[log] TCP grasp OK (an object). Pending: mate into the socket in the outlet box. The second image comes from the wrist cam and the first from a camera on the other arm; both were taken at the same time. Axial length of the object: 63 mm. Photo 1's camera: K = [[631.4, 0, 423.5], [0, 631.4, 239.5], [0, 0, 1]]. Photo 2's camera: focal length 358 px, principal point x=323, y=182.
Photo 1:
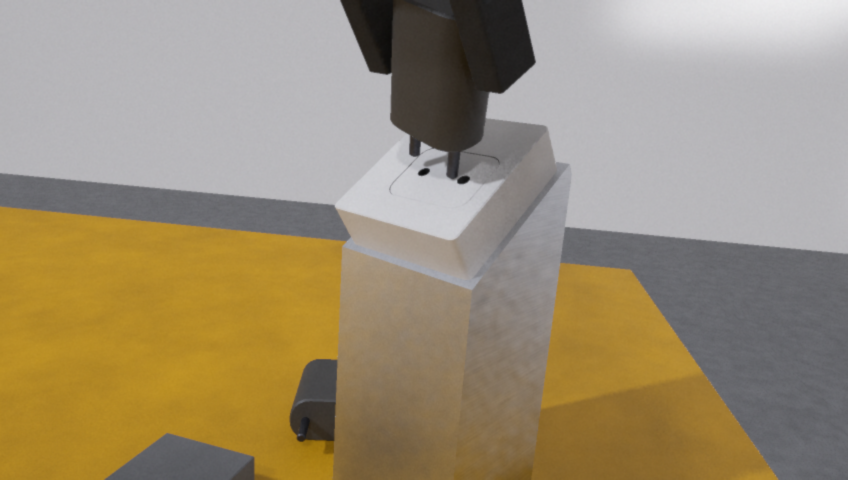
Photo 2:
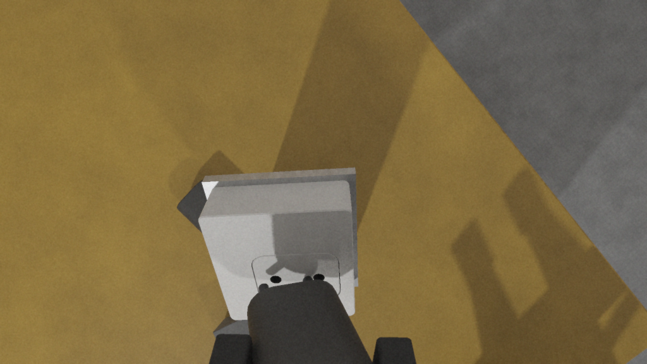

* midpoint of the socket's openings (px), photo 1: x=443, y=175
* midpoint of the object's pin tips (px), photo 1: x=432, y=165
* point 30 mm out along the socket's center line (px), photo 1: x=417, y=107
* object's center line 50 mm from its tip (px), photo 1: x=443, y=36
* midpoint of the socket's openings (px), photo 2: x=297, y=278
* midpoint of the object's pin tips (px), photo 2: x=285, y=283
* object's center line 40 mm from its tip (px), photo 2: x=307, y=353
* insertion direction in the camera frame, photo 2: [0.00, -0.55, 0.83]
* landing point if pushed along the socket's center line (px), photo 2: x=286, y=277
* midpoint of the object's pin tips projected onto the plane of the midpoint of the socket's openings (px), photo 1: x=435, y=172
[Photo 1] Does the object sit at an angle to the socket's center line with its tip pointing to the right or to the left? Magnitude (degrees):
left, 21°
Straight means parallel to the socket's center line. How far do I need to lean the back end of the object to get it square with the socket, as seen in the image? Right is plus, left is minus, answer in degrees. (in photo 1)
-21°
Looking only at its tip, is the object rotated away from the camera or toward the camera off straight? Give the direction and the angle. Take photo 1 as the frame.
Away from the camera, 4°
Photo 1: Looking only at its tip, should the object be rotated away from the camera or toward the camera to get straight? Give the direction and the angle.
Toward the camera, 4°
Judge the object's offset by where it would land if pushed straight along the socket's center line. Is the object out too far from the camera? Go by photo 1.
Yes
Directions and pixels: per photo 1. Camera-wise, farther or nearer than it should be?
Farther
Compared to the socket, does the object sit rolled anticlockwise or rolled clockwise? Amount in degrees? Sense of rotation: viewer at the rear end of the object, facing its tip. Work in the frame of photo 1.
clockwise, 6°
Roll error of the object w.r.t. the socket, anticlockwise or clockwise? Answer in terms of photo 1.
clockwise
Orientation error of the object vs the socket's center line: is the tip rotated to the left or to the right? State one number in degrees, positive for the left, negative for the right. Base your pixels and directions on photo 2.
14
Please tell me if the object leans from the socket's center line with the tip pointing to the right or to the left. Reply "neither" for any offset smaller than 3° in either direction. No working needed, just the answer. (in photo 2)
left
